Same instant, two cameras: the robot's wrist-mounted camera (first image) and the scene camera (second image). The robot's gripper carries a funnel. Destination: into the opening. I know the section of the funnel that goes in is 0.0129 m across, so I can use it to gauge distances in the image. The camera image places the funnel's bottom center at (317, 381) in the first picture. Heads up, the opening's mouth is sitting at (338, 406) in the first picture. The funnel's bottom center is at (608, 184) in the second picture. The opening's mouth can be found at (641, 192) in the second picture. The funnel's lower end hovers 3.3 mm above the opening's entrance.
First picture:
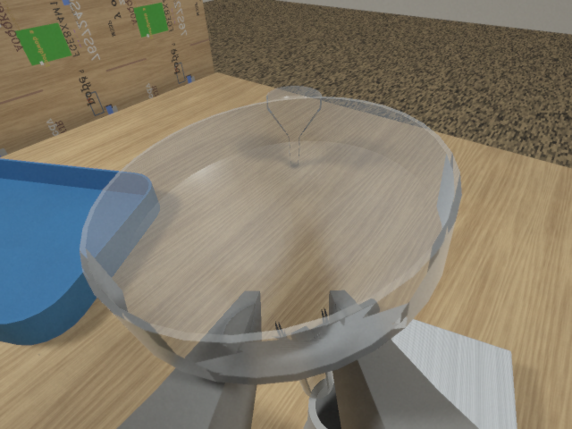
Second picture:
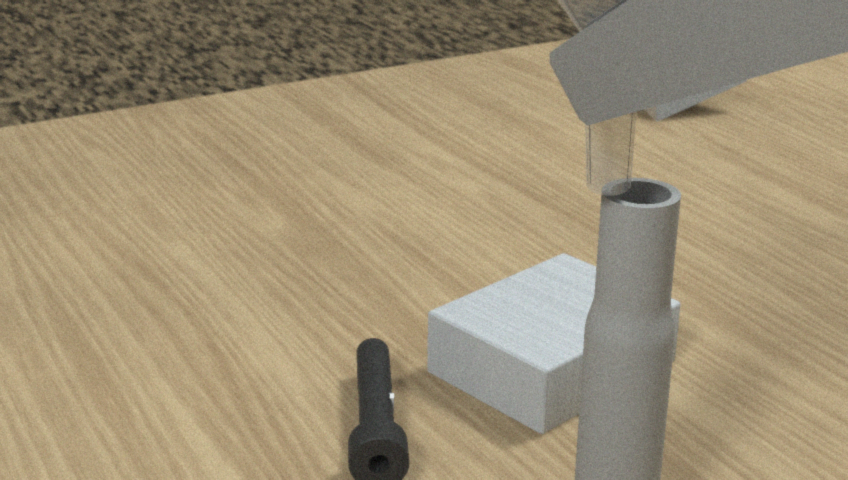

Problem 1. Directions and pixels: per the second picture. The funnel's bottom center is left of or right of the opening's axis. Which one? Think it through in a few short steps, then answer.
Bottom at (608, 184), opening at (641, 192)
Gap along the axis ≈ 3.3 mm
Pushed straight in, it lands at (607, 197)
Its miss has a component of 33.1 px left
Scale that way ≈ 4.27 px/mm
Offset = 33.1 / 4.27 = 7.8 mm
Final answer: left
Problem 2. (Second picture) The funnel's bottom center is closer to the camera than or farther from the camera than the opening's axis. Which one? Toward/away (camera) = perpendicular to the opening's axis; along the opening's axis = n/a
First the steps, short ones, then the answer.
The second picture: bottom at (608, 184), opening at (641, 192)
The first picture: bottom at (317, 381), opening at (338, 406)
Let g be the gap along the axis, d the offset away from the second picture's camera, and s the offset to the right in the second picture
s ≈ -7.7 mm
In the second picture it looks 1.3 mm out along the axis: 0.93 g + 0.38 d + 0.01 s = 1.3
In the first picture it looks -8.2 mm across the axis (right is positive): 0.82 d + 0.57 s = -8.2
Solving: g = 3.4 mm, d = -4.6 mm
Final answer: closer
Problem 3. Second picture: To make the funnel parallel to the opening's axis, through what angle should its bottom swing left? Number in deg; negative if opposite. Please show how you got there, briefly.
Bottom at (608, 184)
30 mm back along its center line: (611, 67)
If it were straight, that would be at (617, 60)
The difference has a component of 4.8 px left
At about 4.52 px/mm, that's 4.8 / 4.52 = 1.1 mm
Its top leans asin(1.1 / 30) = 2° that way, so its bottom points right
Final answer: 2
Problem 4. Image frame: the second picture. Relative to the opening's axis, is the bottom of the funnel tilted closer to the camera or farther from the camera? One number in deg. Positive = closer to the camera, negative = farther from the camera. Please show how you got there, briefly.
If it were straight, the funnel would be seen about 68° from end-on
It's seen about 60° from end-on
Its top leans 68 - 60 = 8° closer to the camera, so its bottom points farther from the camera
Final answer: -8
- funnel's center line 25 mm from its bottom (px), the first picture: (307, 344)
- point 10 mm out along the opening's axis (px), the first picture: (341, 394)
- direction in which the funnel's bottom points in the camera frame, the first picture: [0.16, 0.73, 0.67]
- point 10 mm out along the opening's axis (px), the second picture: (644, 153)
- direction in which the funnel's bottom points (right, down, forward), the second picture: [0.05, 0.84, 0.53]
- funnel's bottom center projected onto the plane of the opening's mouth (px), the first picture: (316, 385)
